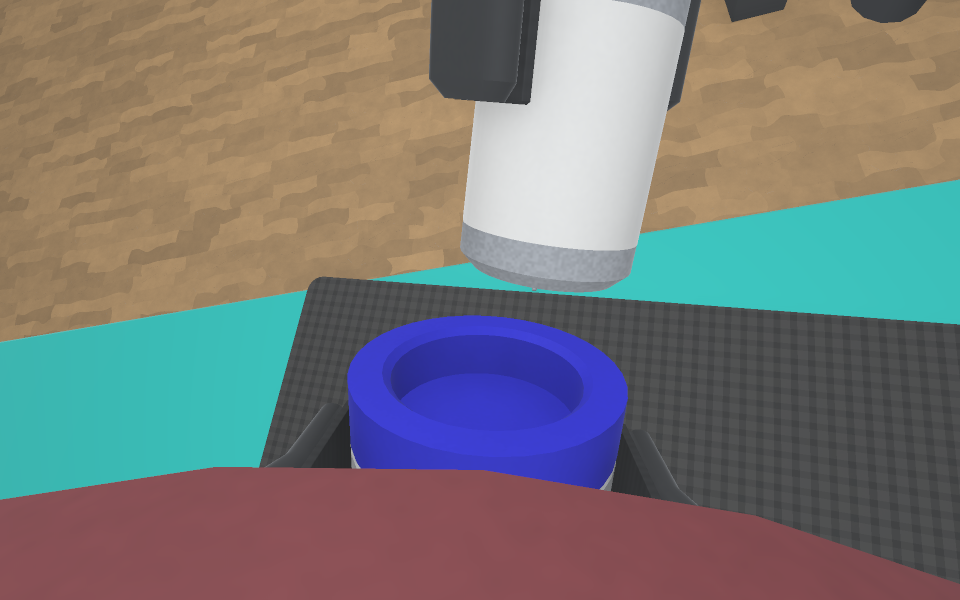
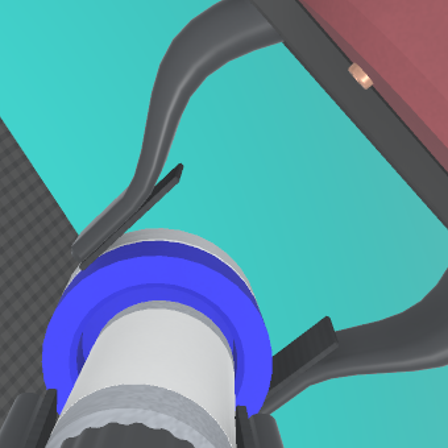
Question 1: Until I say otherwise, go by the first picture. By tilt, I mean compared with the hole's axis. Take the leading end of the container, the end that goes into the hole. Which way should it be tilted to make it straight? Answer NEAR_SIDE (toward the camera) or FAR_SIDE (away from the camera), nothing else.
FAR_SIDE
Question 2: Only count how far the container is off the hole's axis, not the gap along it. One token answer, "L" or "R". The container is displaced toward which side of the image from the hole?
R
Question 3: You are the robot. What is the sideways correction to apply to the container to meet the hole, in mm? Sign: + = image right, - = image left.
-7.3 mm
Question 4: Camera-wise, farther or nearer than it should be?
Nearer
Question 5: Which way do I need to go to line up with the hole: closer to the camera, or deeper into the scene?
Deeper into the scene.
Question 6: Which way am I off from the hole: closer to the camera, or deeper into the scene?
Closer to the camera.
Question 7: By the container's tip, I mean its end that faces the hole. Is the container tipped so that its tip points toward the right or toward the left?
Its tip points toward the left.
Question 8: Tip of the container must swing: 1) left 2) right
2
